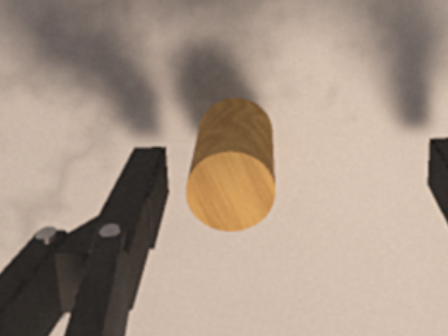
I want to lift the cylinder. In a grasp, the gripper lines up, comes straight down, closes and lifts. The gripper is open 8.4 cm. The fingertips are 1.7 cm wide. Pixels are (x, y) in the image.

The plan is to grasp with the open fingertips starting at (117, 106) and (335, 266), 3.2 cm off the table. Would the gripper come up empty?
No
